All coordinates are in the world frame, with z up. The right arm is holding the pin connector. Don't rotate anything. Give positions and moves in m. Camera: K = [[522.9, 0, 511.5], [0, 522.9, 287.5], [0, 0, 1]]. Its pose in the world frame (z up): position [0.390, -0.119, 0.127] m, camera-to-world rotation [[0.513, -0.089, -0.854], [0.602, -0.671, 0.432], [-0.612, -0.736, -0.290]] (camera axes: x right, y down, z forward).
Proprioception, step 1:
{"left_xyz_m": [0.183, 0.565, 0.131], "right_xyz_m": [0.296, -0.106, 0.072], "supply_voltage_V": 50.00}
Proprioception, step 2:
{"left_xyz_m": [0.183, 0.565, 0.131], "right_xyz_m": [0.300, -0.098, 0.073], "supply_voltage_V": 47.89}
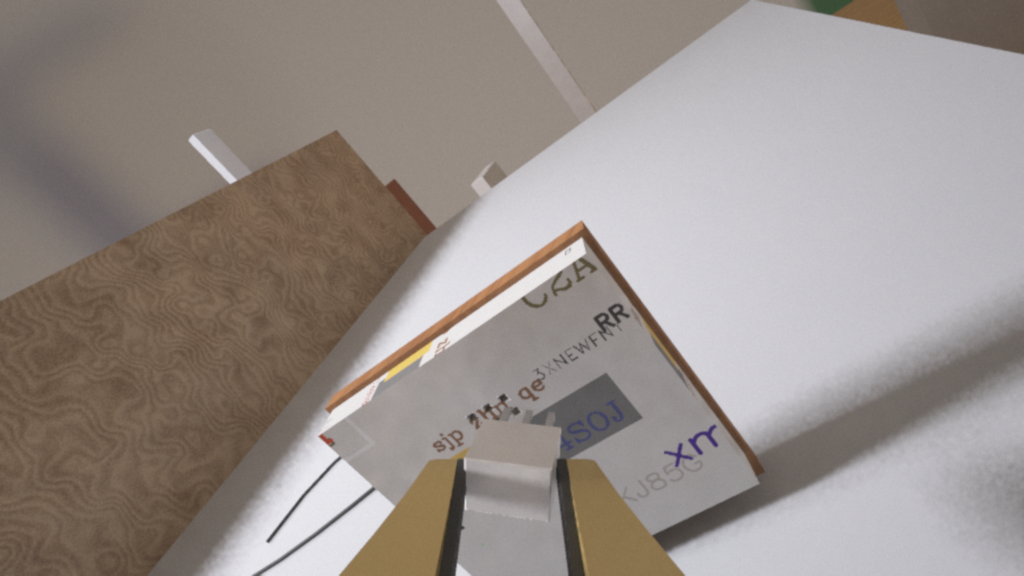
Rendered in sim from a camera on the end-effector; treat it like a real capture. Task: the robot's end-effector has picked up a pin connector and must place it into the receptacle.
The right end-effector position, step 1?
[0.296, -0.106, 0.072]

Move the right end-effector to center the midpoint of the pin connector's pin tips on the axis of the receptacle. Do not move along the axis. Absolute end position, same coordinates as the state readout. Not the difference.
[0.292, -0.106, 0.073]
